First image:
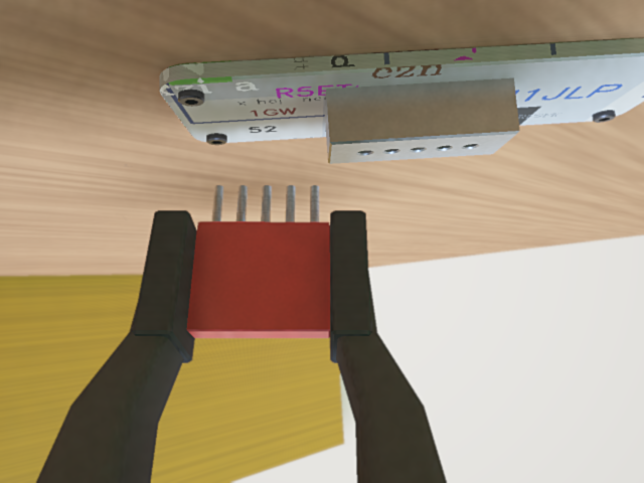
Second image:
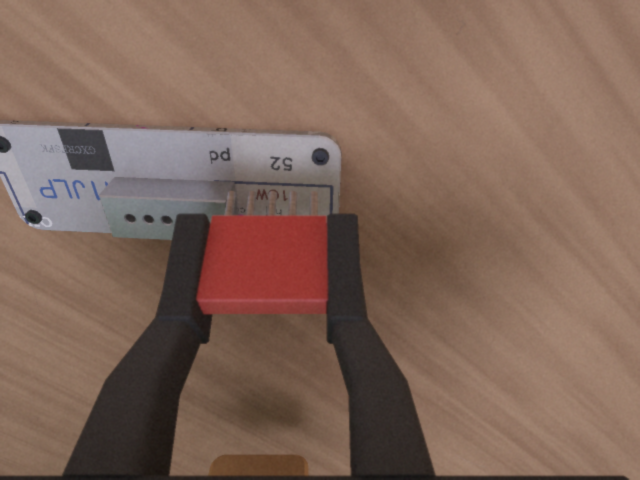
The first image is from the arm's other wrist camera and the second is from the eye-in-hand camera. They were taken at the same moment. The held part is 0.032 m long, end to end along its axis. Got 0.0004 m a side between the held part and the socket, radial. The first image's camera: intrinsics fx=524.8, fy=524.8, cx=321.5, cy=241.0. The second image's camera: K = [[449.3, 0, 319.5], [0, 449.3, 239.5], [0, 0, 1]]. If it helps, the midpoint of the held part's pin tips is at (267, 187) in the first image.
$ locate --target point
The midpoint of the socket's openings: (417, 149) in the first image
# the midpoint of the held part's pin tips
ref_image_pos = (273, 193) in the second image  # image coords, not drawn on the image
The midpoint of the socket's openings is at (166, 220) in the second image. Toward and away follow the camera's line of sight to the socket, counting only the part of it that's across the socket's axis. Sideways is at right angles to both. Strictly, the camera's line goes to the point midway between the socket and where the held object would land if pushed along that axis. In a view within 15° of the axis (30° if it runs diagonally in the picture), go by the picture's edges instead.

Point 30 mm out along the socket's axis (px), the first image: (431, 306)
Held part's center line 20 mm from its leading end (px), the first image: (262, 276)
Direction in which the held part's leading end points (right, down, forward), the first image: [0.00, -0.92, 0.39]
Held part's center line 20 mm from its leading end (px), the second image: (267, 260)
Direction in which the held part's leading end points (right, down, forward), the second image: [0.00, -0.80, 0.59]
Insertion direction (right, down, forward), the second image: [0.06, -0.60, 0.80]
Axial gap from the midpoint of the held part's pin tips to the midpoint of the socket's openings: 2.9 mm
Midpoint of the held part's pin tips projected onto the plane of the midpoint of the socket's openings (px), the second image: (274, 187)
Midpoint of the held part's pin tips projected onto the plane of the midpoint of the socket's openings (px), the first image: (266, 173)

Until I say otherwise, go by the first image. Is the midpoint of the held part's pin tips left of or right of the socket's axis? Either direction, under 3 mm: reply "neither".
Left

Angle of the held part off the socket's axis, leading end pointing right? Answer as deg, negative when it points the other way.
+3

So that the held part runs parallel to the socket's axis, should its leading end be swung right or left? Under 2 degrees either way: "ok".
Left

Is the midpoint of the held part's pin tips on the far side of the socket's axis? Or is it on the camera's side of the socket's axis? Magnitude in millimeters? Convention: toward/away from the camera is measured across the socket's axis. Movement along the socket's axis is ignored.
9.9 mm to the far side

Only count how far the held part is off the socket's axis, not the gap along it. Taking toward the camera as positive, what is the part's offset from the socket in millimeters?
-9.9 mm

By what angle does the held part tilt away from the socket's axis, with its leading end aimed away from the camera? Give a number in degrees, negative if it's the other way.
+17

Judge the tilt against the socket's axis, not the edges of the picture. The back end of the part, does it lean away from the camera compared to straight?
No

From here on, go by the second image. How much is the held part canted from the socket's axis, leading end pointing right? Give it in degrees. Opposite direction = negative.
-11

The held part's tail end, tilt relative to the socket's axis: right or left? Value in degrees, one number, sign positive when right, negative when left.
+11

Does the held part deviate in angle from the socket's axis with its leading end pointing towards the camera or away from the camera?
Towards
